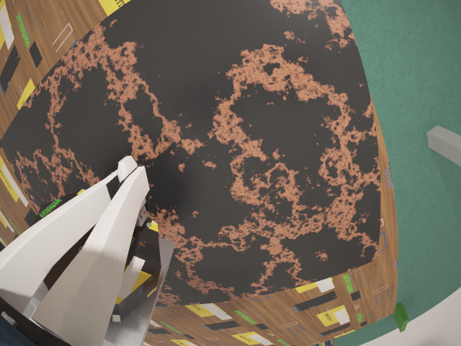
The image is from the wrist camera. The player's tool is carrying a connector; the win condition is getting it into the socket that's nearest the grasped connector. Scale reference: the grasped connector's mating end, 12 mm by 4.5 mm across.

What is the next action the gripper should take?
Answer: Tilt the connector's rear end 22.2° right and 8.6° closer to the camera, pivoting on its tip. Shift the connector 6.3 mm left and 3.2 mm farther from the camera. Then slide it straight in.
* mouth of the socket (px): (132, 232)
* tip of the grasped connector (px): (142, 221)
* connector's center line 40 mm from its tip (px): (127, 168)
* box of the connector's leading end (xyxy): [136, 215, 148, 226]
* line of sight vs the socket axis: 41.9°
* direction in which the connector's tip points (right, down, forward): [0.03, 0.91, 0.42]
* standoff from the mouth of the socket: 16.7 mm
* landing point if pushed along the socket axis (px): (140, 236)
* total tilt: 23.7°
